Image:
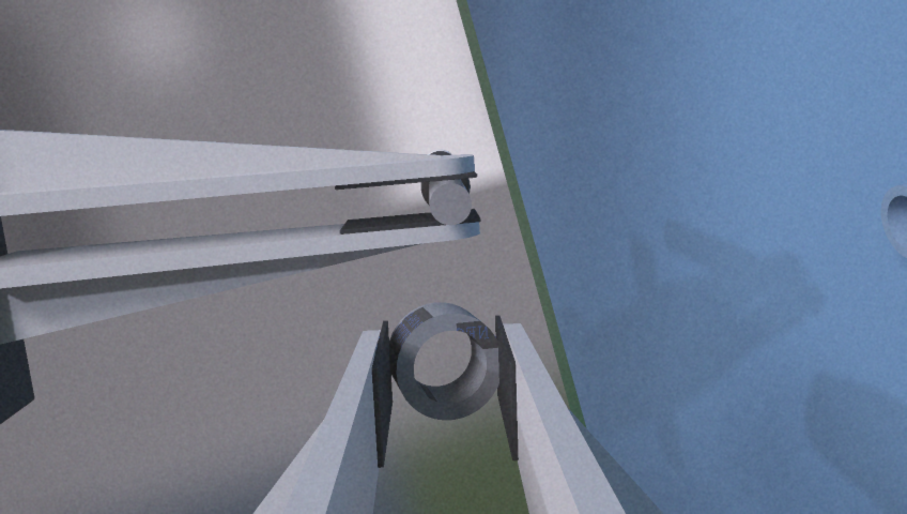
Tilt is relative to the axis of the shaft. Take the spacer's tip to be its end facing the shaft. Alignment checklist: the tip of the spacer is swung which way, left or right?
left
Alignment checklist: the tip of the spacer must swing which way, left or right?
right
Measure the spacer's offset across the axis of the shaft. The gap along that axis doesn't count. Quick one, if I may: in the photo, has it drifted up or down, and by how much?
Down, 33.3 mm
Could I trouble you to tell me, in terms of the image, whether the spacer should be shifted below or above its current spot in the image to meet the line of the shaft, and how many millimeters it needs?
Above, 33.3 mm
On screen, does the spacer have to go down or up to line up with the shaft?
Up
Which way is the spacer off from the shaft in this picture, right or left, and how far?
Left, 3.1 mm
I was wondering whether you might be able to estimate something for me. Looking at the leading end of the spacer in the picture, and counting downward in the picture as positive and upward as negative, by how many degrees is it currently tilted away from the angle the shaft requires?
+2°
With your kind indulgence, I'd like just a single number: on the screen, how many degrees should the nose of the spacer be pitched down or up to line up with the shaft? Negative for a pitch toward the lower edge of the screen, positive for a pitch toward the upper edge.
+2°
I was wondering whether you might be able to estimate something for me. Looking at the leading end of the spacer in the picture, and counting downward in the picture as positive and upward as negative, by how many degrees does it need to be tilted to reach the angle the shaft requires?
-2°
